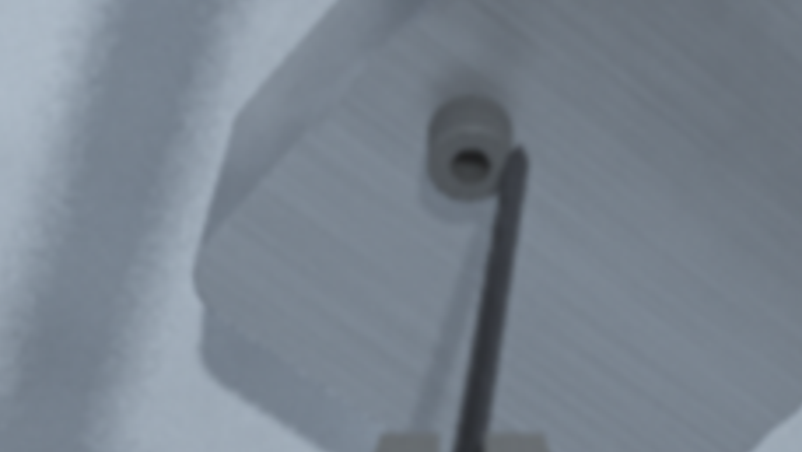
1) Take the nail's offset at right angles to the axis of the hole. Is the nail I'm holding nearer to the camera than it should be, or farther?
It's nearer than it should be.
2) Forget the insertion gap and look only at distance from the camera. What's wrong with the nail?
Too close to the camera.
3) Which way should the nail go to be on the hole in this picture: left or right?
left
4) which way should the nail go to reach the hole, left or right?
left
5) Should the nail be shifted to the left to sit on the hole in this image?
Yes
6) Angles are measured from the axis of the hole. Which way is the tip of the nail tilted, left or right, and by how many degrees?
Right, 6 degrees
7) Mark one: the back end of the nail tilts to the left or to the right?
left
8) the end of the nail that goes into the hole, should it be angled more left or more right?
left
